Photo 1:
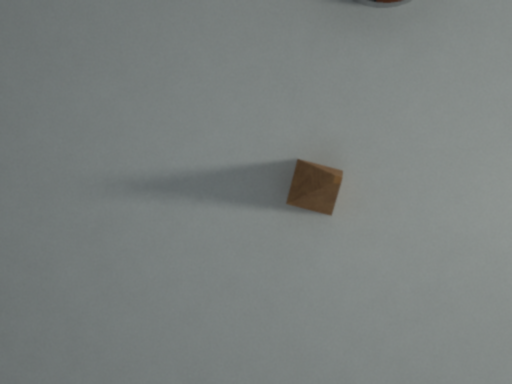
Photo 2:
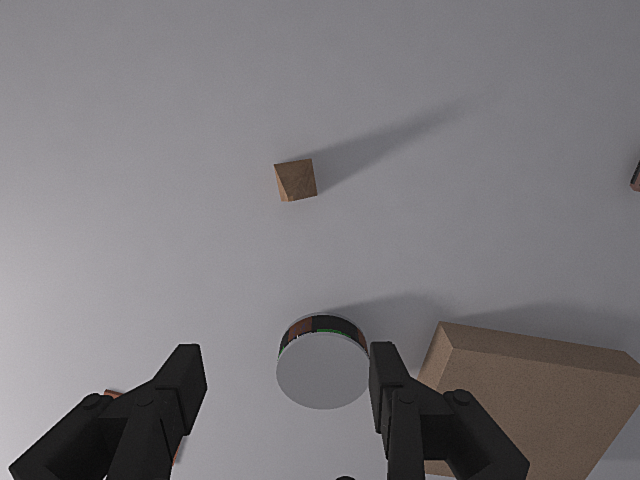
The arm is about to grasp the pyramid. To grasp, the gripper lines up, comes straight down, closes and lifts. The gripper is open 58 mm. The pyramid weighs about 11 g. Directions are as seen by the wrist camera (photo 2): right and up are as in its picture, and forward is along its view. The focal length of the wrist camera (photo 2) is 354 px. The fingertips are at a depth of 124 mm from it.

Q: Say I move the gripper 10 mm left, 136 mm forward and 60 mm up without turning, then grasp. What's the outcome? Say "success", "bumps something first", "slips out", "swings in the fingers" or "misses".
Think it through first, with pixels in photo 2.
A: Open fingertips: (251, 219) and (330, 218)
Their height above the table: 33 mm
Way in: clear.
Between the pads: nothing. They close 5 mm to the side of it.
Answer: misses
